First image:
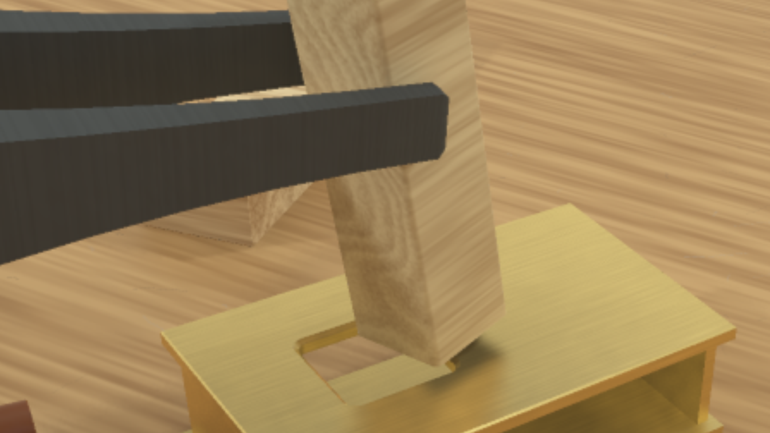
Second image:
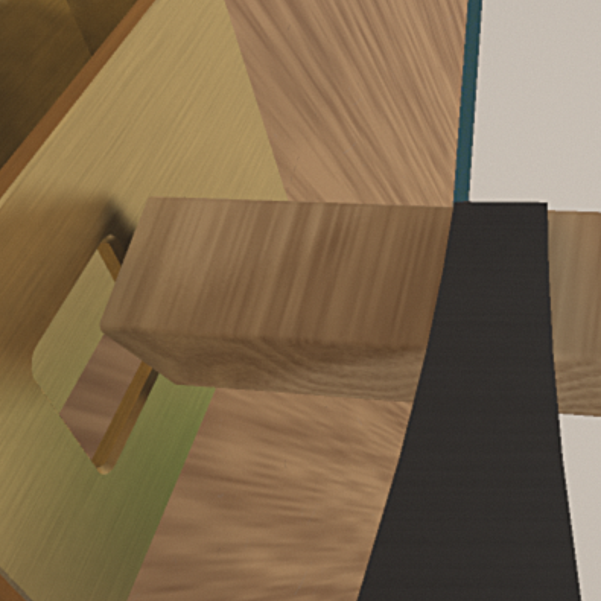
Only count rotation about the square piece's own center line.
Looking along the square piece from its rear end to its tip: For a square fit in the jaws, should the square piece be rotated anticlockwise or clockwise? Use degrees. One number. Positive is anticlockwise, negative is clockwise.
-24
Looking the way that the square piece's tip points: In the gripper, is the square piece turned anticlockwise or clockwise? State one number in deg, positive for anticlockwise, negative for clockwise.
24
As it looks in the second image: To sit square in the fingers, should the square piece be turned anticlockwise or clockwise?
clockwise
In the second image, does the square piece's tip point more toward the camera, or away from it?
away
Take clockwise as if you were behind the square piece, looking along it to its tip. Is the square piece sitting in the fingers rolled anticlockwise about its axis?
yes
